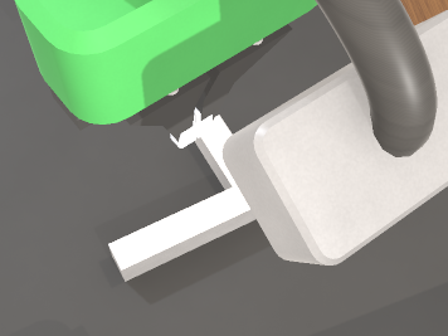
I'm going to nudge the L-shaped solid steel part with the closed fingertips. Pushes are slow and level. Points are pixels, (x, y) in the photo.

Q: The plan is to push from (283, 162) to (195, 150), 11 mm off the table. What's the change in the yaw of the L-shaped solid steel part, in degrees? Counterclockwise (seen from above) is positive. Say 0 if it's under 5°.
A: 31
